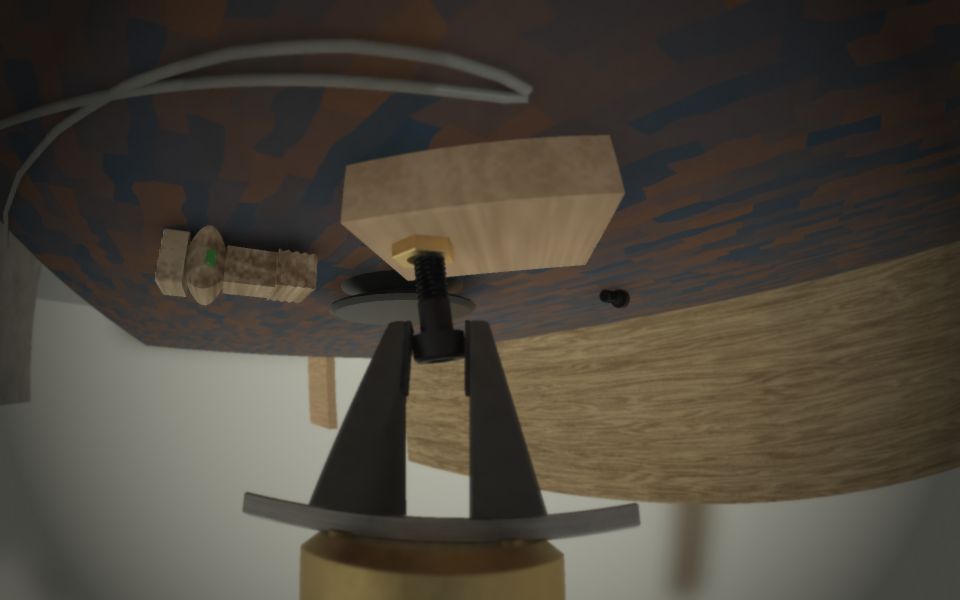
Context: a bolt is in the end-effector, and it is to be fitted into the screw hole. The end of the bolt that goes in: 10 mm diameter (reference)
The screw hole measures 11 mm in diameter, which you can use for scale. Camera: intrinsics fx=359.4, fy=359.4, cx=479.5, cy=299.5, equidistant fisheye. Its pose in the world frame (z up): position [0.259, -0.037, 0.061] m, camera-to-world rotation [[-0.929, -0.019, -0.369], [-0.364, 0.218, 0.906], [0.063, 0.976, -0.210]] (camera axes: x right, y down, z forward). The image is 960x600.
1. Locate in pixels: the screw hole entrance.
(424, 260)

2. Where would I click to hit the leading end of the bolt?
(429, 259)

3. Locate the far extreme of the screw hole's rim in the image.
(424, 265)

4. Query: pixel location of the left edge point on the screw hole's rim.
(406, 260)

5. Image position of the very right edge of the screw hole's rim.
(441, 259)

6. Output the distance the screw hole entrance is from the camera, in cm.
11.3 cm

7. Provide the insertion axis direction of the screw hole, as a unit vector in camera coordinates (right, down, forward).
[-0.06, -0.98, 0.21]

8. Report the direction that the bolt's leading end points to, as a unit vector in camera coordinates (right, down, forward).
[-0.14, -0.96, 0.25]

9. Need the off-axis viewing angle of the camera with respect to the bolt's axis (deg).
68

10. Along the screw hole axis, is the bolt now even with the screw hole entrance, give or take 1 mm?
Yes

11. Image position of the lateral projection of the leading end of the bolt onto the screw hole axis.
(424, 261)

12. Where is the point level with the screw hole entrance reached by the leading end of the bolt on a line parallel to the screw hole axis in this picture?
(429, 257)

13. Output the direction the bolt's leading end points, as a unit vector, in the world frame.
[0.06, 0.06, -1.00]

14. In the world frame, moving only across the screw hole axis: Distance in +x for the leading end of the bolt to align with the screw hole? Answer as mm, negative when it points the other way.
1

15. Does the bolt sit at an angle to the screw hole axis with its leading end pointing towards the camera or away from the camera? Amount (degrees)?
3 deg away

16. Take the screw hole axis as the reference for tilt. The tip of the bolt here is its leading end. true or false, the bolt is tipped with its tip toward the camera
false

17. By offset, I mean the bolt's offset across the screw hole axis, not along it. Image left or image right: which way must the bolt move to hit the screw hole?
Image left

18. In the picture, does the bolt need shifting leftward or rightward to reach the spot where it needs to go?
It needs shifting leftward.

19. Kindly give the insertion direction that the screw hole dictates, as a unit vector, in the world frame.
[0.00, 0.00, -1.00]

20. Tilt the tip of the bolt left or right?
Right

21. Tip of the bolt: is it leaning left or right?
Left.

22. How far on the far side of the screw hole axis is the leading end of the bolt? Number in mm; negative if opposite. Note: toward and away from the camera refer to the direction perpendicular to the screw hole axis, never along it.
-2

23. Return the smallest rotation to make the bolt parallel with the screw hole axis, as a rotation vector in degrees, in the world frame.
[-4, 3, 0]

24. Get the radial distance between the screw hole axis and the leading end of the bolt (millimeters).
3
